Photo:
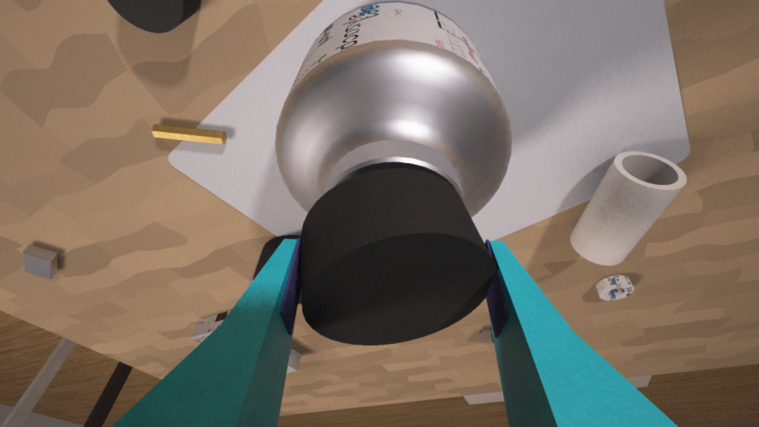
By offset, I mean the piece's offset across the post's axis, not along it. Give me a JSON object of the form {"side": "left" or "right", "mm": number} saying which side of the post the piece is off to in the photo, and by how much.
{"side": "left", "mm": 3}
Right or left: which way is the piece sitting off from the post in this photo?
left
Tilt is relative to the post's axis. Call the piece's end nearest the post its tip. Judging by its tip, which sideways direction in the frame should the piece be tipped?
Right
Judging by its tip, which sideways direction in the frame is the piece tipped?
Left
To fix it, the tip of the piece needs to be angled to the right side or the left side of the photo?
It needs to be angled to the right side.
